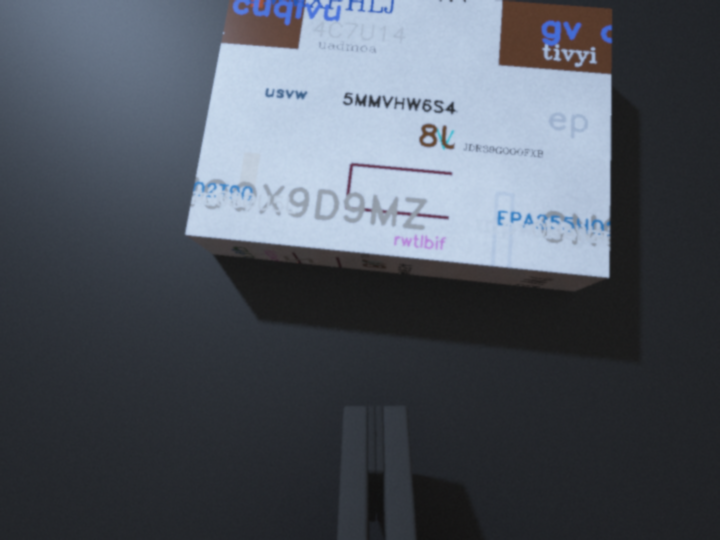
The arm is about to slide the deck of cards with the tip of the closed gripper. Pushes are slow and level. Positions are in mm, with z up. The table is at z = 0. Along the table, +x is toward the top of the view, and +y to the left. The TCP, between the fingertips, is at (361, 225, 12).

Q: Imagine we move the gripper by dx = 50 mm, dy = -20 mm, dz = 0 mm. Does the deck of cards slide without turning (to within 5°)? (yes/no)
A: no

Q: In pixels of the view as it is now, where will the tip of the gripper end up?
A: (458, 211)

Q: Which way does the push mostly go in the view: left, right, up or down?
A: up

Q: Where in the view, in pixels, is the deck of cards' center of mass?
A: (404, 136)

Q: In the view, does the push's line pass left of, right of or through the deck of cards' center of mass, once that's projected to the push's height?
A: Right of it
